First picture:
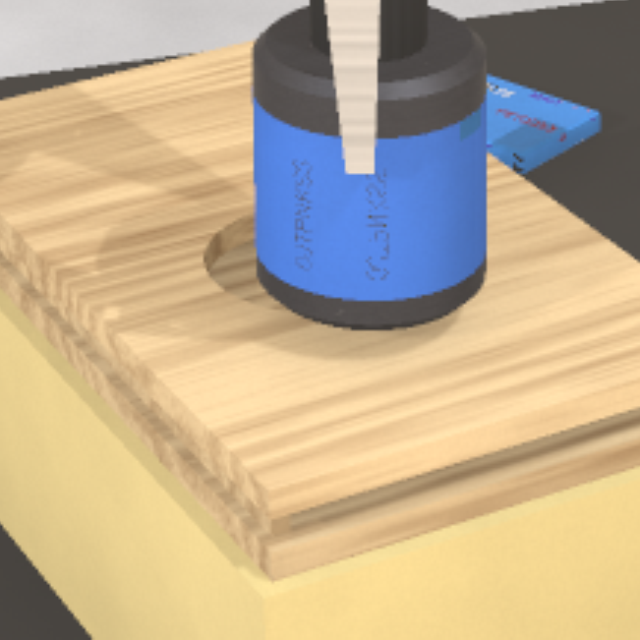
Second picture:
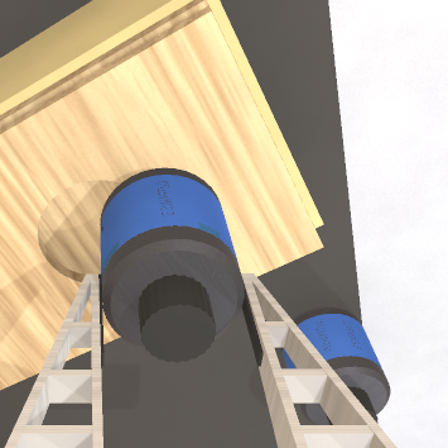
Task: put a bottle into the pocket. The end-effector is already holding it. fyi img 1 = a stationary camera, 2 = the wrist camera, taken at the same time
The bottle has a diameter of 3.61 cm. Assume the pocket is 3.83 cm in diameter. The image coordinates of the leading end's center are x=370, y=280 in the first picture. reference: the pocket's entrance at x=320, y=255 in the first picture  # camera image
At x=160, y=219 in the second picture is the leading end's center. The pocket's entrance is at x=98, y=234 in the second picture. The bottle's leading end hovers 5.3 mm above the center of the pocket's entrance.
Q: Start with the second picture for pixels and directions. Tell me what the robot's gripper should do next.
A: Move the bottle 19.0 mm left and 6.7 mm farther from the camera. Then slide it straight in.
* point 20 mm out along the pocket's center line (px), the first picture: x=316, y=144
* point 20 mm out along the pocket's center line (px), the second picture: x=100, y=272
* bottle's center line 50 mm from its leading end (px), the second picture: x=177, y=326
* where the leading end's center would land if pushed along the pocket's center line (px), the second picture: x=159, y=210
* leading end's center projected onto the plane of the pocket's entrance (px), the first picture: x=371, y=310
